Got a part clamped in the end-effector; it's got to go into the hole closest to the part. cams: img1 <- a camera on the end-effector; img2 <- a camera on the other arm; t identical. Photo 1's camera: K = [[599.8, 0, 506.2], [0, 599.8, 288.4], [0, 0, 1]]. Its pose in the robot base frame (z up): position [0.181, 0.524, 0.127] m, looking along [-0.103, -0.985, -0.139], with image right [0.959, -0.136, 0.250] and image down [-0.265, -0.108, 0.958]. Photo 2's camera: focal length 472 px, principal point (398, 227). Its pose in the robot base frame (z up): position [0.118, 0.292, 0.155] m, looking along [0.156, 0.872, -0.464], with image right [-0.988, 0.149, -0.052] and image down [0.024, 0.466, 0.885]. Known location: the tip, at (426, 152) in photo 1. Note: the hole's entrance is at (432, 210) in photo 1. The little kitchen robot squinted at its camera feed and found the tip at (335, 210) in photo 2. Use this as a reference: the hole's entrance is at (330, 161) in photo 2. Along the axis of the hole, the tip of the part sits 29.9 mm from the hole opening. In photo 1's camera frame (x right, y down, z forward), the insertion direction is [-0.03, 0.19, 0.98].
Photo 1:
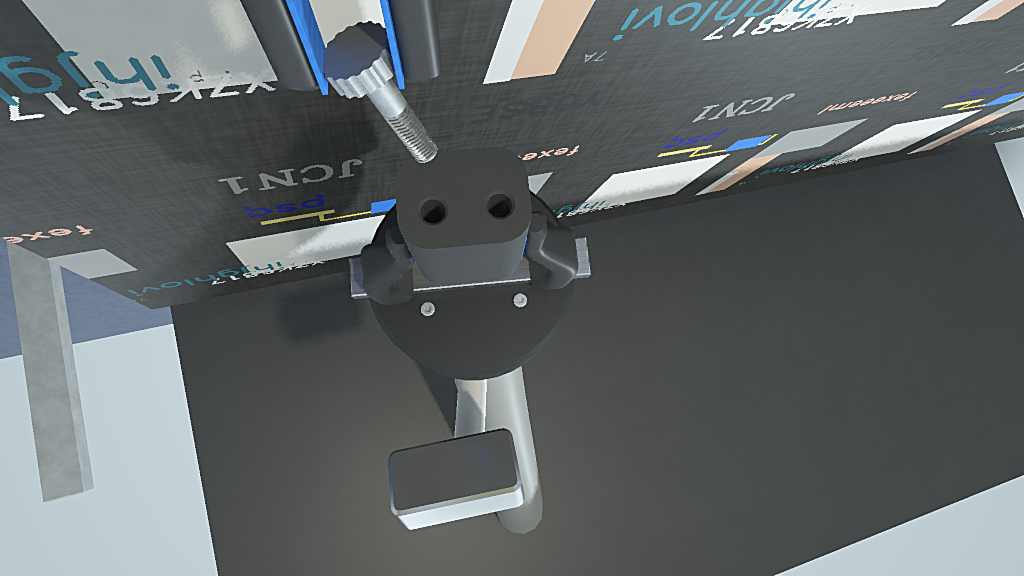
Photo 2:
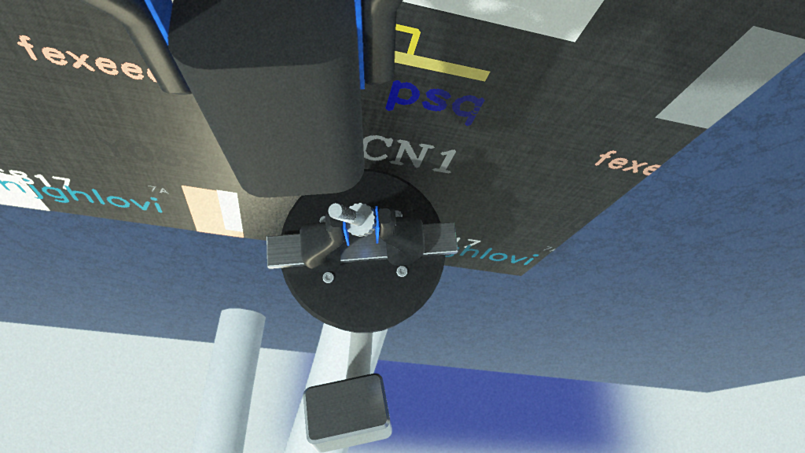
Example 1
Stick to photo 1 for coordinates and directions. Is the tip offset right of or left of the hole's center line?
right

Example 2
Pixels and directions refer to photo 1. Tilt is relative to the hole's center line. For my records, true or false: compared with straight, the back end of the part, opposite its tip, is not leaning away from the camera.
False

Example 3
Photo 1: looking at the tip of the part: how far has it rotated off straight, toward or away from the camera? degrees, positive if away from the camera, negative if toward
-20°

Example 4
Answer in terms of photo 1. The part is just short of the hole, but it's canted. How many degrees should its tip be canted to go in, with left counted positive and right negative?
+16°

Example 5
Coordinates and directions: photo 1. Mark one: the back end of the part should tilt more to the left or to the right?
right

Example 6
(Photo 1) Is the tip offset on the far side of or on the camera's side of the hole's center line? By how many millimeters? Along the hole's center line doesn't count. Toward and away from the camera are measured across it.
far side, 1.3 mm

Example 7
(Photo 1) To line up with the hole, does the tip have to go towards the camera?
yes
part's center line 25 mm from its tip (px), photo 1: (356, 54)
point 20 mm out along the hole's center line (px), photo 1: (424, 179)
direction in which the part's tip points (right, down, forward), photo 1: [0.32, 0.42, 0.85]
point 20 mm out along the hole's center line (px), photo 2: (337, 199)
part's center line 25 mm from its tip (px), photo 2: (361, 220)
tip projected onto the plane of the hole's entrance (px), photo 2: (325, 157)
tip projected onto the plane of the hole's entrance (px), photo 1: (438, 204)
